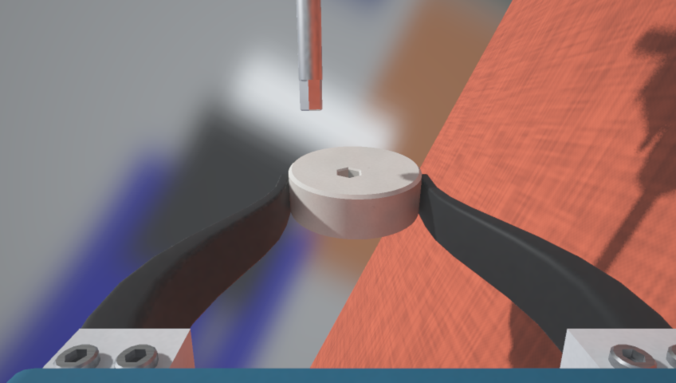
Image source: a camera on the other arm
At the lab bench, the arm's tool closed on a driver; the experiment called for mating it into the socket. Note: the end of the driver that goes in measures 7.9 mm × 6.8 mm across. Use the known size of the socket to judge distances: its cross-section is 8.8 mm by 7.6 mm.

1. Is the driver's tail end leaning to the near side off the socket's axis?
no

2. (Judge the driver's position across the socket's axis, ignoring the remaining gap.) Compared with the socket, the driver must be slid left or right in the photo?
Right

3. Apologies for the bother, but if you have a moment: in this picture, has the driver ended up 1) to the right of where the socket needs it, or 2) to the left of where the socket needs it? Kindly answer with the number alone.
2

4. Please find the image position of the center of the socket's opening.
[348, 172]

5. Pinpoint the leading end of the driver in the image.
[311, 110]

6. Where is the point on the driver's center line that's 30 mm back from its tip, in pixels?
[308, 16]

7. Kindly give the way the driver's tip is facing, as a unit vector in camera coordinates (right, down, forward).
[0.01, 0.98, 0.20]

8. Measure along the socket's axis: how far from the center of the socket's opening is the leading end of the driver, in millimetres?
22.5 mm

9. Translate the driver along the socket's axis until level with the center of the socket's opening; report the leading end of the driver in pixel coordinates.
[312, 172]

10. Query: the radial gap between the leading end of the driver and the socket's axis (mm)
12.9 mm
